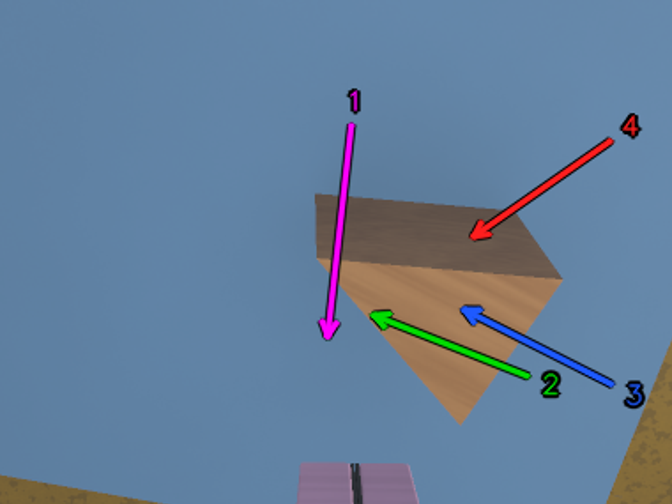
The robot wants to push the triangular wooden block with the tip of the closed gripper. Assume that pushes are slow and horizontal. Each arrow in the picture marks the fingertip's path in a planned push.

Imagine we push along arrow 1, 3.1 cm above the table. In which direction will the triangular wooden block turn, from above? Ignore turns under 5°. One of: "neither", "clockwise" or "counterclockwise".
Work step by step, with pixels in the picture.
The push goes from [351, 125] to [327, 336].
In the picture, it goes mostly down.
The center of mass is at [432, 282]. Projected to the push's height, it's at [440, 305].
The push's line passes left of the center of mass.
Pushing down, left of the center of mass, turns it counterclockwise.
Answer: counterclockwise
